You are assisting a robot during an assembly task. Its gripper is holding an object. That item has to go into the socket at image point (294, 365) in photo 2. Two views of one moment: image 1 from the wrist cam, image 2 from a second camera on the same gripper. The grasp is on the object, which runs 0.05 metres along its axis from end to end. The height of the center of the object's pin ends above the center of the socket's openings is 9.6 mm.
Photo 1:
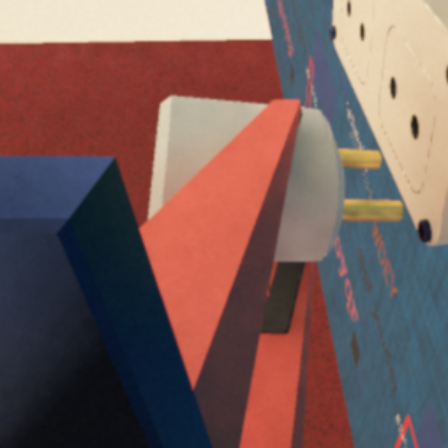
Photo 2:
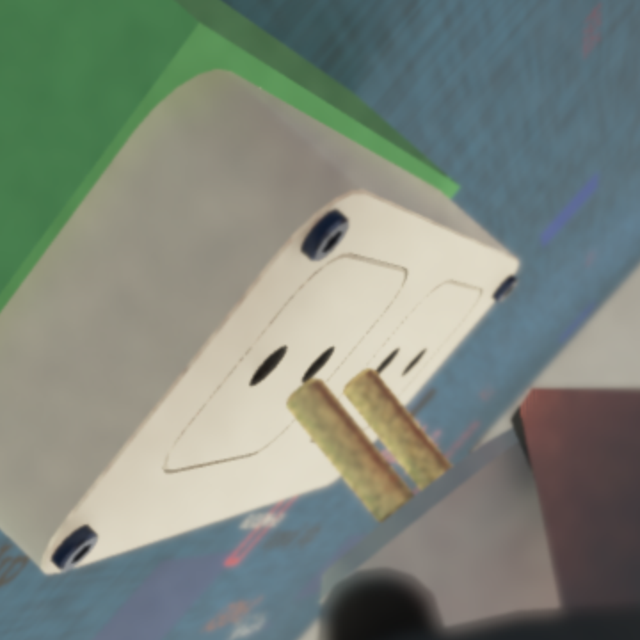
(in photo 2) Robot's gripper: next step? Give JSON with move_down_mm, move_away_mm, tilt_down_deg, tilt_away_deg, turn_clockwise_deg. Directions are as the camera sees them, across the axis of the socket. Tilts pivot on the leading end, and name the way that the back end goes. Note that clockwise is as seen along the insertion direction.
{"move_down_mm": 1.2, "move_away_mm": 23.3, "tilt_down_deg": -9, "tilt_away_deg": -3, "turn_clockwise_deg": 2}
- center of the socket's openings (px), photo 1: (403, 106)
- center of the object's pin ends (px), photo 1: (389, 184)
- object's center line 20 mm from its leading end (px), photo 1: (302, 180)
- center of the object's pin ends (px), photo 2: (330, 383)
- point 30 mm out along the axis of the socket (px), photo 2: (476, 532)
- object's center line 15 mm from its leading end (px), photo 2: (421, 496)
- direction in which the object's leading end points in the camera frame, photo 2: [-0.62, -0.78, 0.06]
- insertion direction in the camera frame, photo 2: [-0.73, -0.67, 0.12]
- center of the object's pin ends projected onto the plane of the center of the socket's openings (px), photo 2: (263, 321)
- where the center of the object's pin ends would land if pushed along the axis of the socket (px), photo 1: (428, 180)

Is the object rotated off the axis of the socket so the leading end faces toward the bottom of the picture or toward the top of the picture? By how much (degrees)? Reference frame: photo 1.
8.1 degrees down

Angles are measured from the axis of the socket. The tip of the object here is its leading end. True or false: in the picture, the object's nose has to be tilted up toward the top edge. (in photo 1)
True

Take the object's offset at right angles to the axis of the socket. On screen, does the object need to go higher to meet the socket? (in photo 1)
Yes
